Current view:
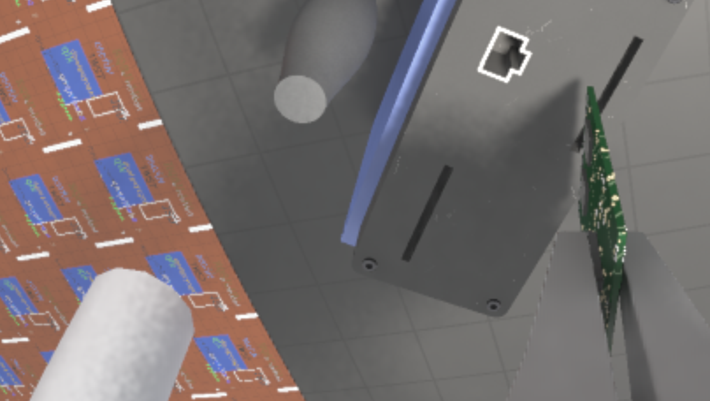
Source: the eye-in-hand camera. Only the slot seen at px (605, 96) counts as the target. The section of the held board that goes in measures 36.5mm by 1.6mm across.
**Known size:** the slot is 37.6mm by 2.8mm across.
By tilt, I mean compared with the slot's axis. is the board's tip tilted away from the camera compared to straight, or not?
yes
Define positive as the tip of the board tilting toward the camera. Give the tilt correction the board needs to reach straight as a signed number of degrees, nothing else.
2
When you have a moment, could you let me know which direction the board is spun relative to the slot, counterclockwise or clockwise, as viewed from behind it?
Counterclockwise
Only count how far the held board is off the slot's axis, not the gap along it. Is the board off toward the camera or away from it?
away
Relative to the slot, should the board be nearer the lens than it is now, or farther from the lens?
Nearer
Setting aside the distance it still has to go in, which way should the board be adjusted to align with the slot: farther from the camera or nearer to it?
Nearer
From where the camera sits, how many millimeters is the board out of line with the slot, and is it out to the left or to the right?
8.0 mm, to the left
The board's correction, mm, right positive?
8.0 mm
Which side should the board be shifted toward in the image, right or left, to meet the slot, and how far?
Right, 8.0 mm
